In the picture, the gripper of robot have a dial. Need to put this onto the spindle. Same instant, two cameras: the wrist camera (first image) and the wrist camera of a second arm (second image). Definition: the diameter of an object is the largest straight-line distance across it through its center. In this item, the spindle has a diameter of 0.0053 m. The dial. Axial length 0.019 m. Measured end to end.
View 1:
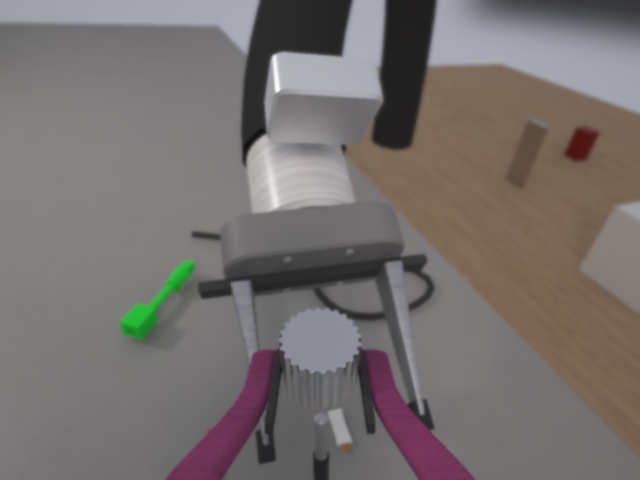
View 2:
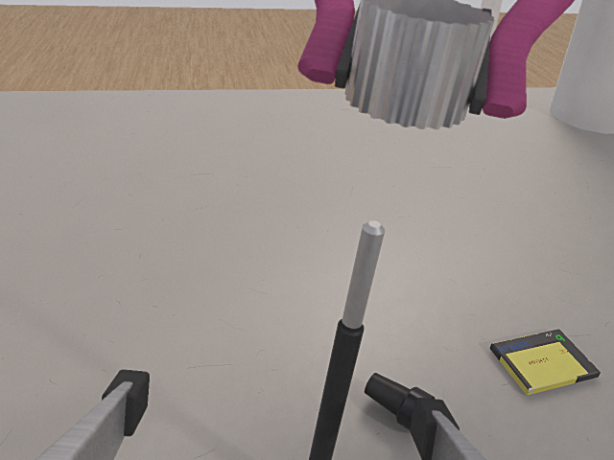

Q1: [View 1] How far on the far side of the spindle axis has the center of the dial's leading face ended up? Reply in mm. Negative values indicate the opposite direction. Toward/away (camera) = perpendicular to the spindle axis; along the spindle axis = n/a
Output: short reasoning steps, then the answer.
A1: View 1: leading end at (320, 375), spindle at (321, 416)
View 2: leading end at (404, 104), spindle at (374, 224)
Let g be the gap along the axis, d the offset away from view 1's camera, and s the offset to the right in view 1
s ≈ -0.4 mm
In view 1 it looks 12.3 mm out along the axis: 0.48 g + 0.88 d = 12.3
In view 2 it looks 25.2 mm out along the axis: 0.85 g - 0.52 d = 25.2
Solving: g = 28.6 mm, d = -1.6 mm
Answer: -1.6
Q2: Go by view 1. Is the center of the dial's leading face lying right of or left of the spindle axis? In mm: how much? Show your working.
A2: Leading end at (320, 375), spindle at (321, 416)
Gap along the axis ≈ 28.6 mm
Pushed straight on, it lands at (320, 420)
Its miss has a component of 1.1 px left
Scale that way ≈ 2.67 px/mm
Offset = 1.1 / 2.67 = 0.4 mm
Answer: Left, 0.4 mm
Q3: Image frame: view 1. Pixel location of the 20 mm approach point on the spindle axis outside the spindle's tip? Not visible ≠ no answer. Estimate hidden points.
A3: (321, 385)
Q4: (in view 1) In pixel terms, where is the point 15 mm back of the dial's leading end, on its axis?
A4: (320, 346)
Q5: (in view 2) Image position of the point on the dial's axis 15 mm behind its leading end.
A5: (422, 29)
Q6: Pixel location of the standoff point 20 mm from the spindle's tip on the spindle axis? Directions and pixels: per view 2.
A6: (393, 145)
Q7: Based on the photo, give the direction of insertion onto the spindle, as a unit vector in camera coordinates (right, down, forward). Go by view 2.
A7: [-0.12, 0.83, 0.55]
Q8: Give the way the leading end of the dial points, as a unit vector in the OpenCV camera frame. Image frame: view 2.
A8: [-0.12, 0.83, 0.55]
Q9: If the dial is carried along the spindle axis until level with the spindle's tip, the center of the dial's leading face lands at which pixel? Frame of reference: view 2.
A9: (377, 220)
